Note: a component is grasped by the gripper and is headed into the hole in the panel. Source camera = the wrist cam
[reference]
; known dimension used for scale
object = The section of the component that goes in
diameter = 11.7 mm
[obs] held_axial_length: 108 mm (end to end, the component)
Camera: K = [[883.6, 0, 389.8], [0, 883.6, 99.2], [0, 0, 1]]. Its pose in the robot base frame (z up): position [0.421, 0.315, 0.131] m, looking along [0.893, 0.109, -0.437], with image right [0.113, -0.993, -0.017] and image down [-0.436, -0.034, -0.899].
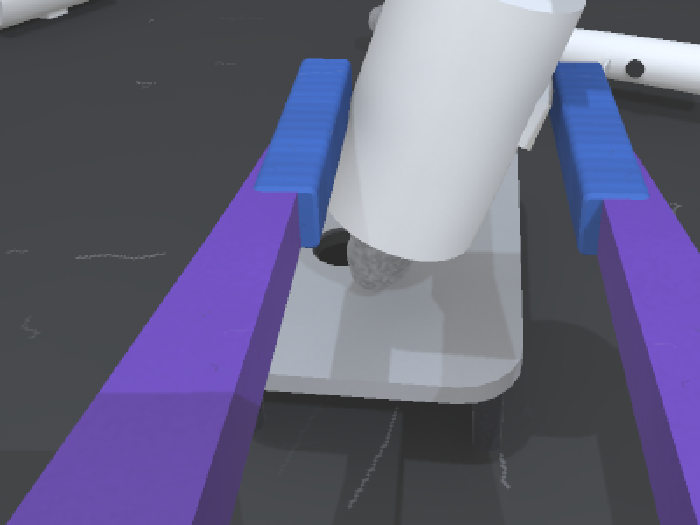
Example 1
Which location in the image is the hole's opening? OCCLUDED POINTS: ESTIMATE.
[345, 245]
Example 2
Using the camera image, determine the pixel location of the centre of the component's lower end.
[370, 276]
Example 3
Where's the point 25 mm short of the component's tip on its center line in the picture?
[416, 165]
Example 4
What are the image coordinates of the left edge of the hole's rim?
[314, 247]
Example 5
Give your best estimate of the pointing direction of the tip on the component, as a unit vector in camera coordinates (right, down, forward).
[-0.31, 0.83, 0.46]
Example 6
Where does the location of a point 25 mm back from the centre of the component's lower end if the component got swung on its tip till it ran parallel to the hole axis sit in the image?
[366, 154]
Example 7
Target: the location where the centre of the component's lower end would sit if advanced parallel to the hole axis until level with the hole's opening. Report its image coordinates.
[370, 294]
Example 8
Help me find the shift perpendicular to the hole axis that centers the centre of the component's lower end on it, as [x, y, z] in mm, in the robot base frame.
[14.5, 6.9, 0.0]
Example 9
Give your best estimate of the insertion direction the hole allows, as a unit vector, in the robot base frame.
[0.00, 0.00, -1.00]
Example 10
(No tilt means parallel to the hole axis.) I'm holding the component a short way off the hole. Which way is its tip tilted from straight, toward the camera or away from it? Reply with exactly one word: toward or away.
away
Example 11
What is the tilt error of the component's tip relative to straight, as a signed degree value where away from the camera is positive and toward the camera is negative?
+4°
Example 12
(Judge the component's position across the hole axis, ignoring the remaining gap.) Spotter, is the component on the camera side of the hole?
Yes
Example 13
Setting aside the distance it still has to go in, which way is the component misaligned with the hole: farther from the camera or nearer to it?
Nearer
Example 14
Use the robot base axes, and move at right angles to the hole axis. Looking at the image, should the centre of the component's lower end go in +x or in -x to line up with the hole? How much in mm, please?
+x, 14.5 mm
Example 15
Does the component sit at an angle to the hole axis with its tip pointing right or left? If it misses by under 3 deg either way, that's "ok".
Left
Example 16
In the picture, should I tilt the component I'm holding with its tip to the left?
No
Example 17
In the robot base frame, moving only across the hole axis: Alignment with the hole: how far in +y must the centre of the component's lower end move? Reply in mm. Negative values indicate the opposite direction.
6.9
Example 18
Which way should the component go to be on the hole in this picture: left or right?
left
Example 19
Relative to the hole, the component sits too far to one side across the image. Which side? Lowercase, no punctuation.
right
